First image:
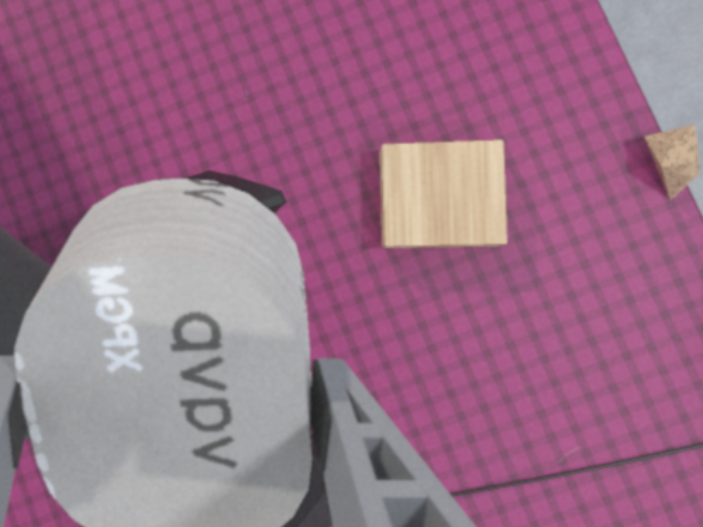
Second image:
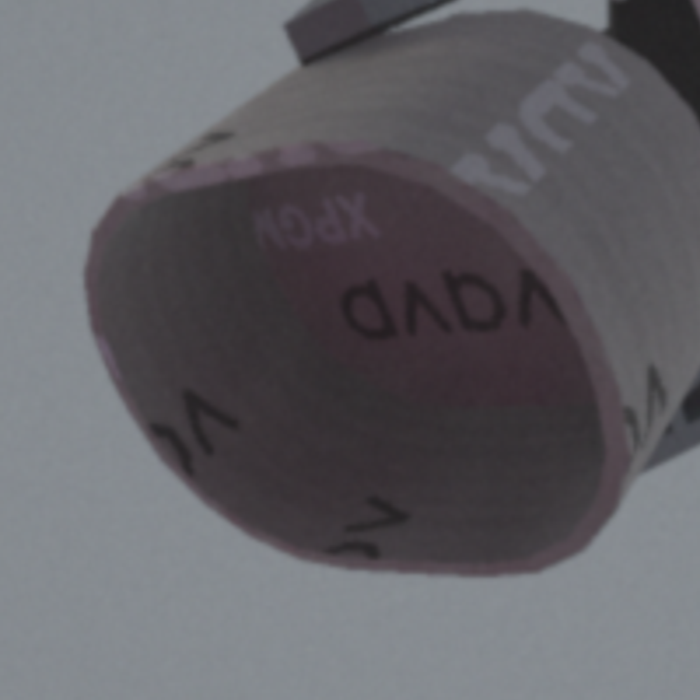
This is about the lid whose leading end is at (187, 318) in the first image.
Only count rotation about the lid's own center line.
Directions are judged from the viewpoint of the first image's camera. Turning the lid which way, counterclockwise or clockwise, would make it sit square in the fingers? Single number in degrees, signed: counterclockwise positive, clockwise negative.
-8.4
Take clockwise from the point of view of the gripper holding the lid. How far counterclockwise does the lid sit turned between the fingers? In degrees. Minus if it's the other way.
8.4
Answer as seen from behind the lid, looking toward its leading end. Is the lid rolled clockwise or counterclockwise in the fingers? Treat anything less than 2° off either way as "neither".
Counterclockwise
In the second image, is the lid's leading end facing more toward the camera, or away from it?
Toward
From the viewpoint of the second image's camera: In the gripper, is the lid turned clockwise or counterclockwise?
Clockwise
